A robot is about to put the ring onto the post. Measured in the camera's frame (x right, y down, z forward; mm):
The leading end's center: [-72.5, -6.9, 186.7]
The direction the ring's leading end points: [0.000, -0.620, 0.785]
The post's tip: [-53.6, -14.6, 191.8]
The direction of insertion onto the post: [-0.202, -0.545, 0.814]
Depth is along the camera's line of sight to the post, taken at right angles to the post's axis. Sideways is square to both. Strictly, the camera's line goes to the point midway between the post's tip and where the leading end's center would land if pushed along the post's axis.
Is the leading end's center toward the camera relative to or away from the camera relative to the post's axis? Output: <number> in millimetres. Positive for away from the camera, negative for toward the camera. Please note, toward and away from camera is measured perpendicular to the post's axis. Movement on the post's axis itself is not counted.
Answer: 9.2
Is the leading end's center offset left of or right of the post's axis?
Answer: Left
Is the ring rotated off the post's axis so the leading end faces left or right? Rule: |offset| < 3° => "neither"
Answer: Right
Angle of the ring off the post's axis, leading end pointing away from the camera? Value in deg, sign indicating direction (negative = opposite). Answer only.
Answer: -8
